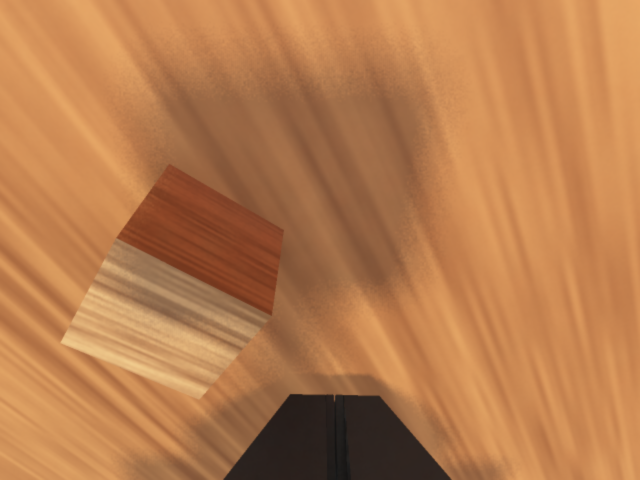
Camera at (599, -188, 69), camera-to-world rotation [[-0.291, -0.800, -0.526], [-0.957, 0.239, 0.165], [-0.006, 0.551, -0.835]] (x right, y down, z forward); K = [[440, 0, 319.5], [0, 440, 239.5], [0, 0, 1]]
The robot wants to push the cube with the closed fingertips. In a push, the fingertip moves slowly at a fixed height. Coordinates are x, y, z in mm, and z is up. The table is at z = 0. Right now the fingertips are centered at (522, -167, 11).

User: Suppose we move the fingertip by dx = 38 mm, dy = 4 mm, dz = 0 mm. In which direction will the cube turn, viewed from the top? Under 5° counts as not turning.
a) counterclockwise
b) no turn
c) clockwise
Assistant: a

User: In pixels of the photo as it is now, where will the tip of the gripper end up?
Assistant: (250, 268)

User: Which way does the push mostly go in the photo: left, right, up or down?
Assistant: up

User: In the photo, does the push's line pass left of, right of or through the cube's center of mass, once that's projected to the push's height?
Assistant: Right of it
